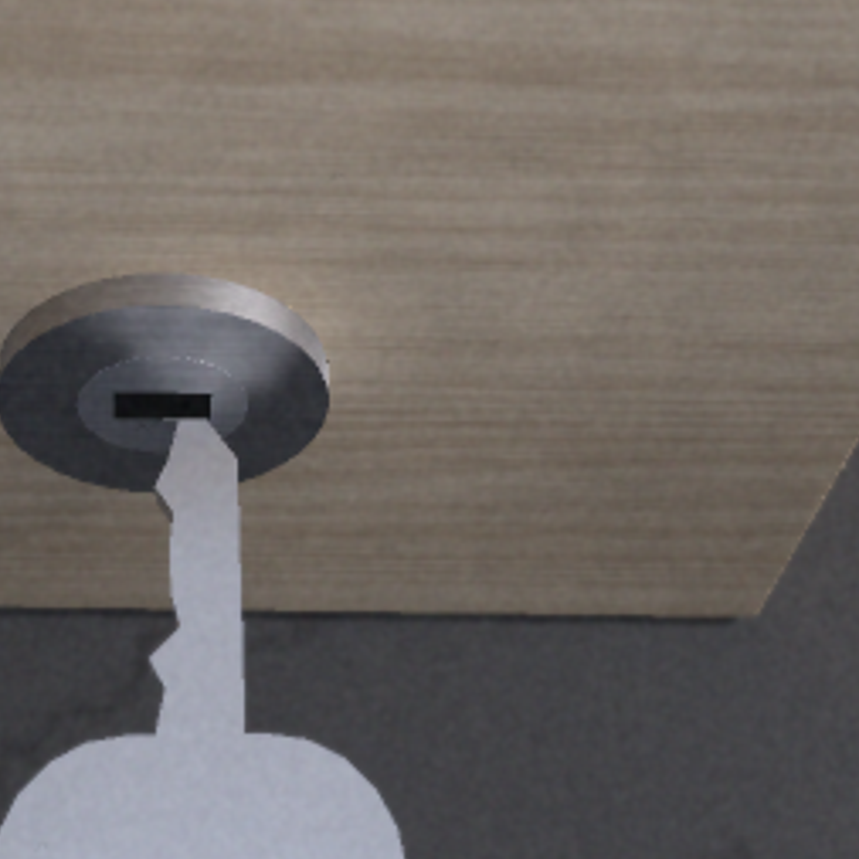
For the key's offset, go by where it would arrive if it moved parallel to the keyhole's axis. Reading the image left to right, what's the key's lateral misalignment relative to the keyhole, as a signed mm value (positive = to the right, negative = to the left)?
+2.1 mm

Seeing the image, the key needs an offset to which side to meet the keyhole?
The left

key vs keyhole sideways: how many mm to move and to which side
2.1 mm, left

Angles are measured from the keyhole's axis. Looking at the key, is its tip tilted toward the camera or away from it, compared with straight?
toward

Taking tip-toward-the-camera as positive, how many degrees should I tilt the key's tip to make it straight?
-9 degrees
